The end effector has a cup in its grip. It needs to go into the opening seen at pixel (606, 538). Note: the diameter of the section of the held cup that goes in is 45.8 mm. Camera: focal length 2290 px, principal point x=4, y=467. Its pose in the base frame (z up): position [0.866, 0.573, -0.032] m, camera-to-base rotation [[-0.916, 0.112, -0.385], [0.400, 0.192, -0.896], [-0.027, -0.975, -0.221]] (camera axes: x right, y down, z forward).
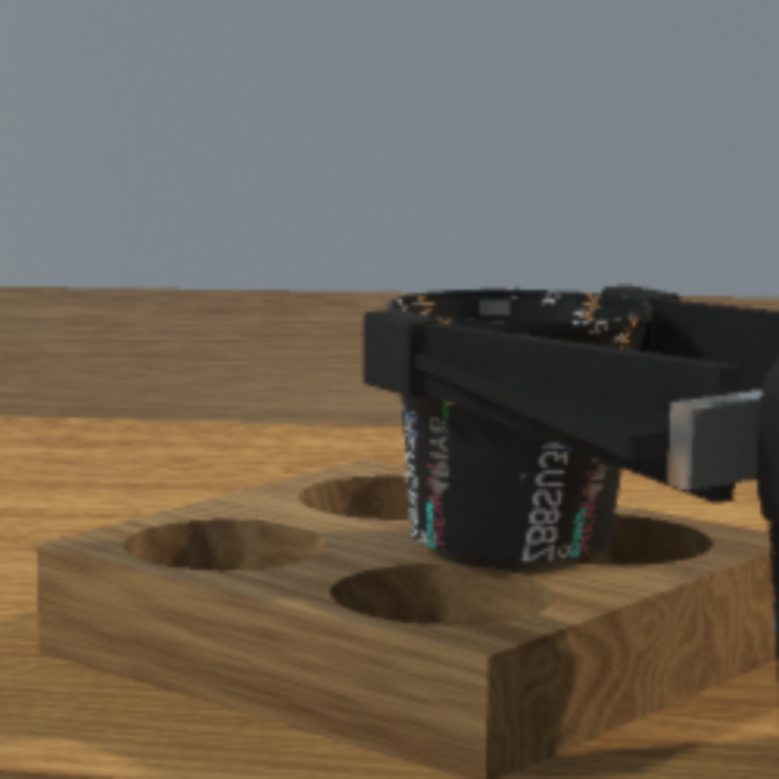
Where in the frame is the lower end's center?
x=510, y=536
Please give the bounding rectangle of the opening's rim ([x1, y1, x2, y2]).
[502, 514, 712, 565]
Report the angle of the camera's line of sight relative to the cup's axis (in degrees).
77°
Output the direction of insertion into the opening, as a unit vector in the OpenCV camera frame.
[0.03, 0.97, 0.22]
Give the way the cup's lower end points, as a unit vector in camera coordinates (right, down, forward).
[0.01, 0.98, 0.20]
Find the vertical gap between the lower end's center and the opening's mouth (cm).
0.3 cm
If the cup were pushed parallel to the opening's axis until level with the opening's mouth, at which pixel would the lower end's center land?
x=510, y=549
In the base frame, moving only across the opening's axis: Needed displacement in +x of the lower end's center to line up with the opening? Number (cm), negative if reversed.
-2.6
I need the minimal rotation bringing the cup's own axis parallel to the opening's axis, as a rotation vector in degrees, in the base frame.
[-1, 1, 0]
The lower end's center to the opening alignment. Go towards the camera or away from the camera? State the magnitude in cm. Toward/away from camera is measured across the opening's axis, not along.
Unclear from this view: somewhere between 1.1 cm away and 2.4 cm away. I'd look again from closer, or from another side.
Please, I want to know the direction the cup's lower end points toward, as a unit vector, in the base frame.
[0.03, 0.01, -1.00]
